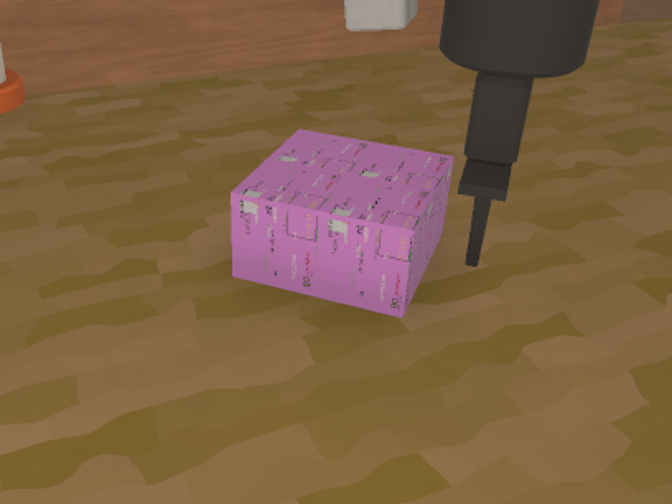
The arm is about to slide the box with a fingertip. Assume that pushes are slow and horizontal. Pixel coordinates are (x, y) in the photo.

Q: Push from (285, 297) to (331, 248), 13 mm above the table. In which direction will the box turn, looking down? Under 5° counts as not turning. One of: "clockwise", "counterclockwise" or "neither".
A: neither
